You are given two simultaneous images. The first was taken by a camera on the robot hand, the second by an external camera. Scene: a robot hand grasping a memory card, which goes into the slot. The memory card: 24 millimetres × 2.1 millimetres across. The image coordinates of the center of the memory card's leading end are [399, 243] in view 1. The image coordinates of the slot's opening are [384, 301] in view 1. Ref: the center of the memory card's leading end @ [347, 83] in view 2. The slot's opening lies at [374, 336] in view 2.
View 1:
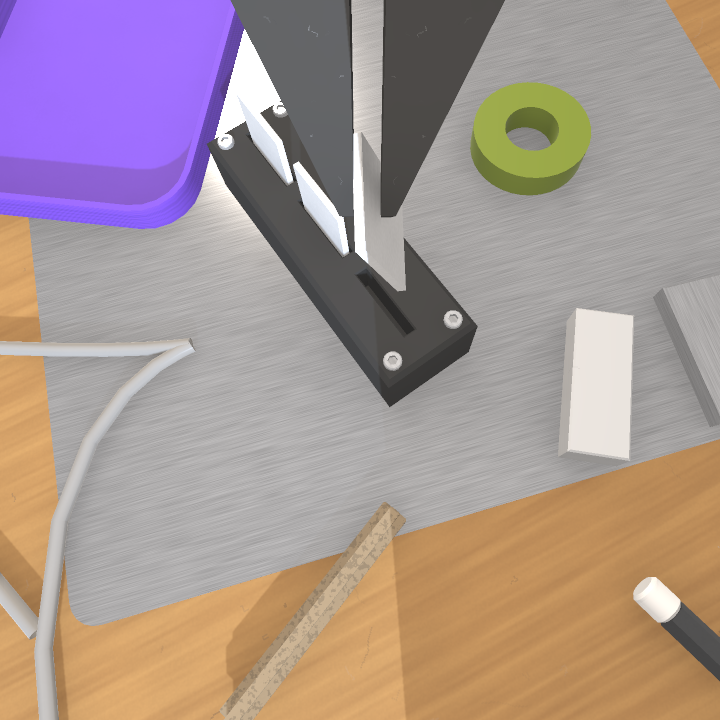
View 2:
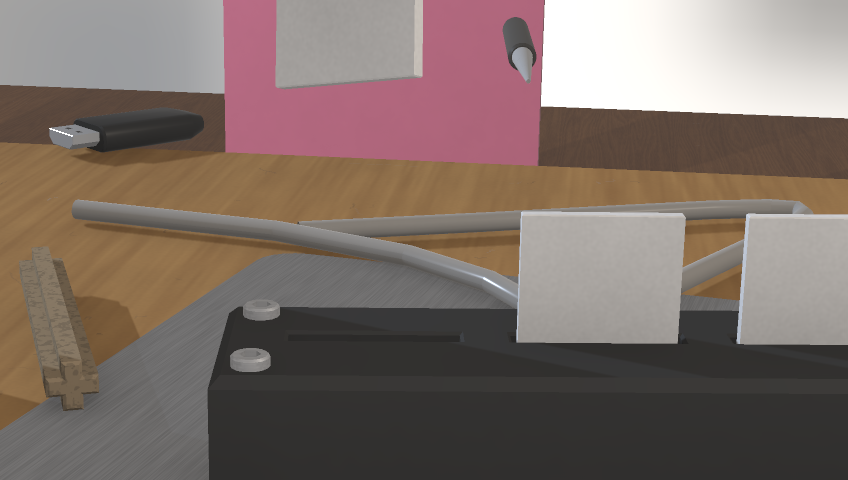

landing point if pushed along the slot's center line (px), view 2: [345, 341]
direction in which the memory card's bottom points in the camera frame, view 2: [-0.01, 1.00, -0.04]
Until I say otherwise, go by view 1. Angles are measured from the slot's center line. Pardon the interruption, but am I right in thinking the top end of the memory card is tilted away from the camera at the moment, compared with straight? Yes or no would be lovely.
No
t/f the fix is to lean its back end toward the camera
false
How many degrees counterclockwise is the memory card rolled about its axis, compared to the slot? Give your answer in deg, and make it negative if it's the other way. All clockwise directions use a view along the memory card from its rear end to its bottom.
-35
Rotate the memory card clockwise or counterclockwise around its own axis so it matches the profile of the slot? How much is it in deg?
35 degrees counterclockwise
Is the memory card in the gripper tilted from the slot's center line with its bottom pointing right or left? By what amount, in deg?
15 degrees right
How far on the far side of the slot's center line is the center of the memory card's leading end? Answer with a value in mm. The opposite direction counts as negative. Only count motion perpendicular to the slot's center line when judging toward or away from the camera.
-2.1
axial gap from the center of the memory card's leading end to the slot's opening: 38.6 mm
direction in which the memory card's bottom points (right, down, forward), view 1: [0.30, 0.13, 0.95]
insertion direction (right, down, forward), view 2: [-0.02, 0.96, 0.27]
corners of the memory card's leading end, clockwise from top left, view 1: [393, 197], [402, 196], [406, 290], [397, 291]
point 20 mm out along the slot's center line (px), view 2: [375, 206]
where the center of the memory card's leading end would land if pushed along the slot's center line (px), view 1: [399, 306]
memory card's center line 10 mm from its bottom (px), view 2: [347, 12]
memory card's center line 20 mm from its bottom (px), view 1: [376, 213]
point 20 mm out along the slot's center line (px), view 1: [383, 271]
